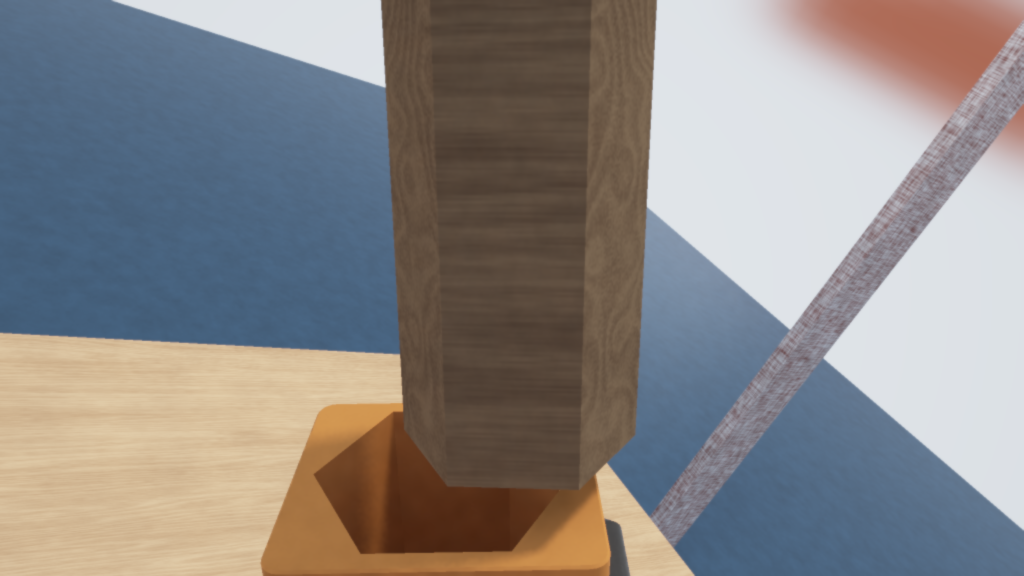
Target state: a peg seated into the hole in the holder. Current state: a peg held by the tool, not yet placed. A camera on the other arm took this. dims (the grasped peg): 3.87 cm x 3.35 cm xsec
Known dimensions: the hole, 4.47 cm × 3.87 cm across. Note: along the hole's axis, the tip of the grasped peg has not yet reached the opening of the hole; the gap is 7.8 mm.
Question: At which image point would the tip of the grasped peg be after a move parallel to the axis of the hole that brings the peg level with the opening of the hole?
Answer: (518, 470)
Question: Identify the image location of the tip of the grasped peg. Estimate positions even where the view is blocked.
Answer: (518, 432)
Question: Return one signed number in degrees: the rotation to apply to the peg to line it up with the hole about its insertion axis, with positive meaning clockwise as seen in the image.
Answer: -4
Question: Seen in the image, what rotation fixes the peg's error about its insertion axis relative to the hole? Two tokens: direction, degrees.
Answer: anticlockwise 4
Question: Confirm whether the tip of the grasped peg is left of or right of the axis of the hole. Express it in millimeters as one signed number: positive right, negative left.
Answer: 12.7
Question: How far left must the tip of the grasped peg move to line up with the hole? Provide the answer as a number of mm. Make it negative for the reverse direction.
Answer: 12.7
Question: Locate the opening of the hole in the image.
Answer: (444, 472)
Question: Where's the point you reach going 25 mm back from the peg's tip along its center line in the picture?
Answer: (518, 290)
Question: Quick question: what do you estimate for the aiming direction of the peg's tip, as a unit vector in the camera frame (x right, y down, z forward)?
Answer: [0.01, 0.95, 0.31]
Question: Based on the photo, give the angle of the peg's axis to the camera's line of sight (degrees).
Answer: 61
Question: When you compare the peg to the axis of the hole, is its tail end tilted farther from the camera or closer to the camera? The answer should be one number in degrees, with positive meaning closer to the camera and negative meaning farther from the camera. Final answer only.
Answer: -5
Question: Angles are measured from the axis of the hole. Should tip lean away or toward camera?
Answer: away
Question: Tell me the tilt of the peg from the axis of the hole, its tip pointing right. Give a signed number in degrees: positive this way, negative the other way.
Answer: 0
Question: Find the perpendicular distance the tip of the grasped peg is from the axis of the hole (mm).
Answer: 12.7
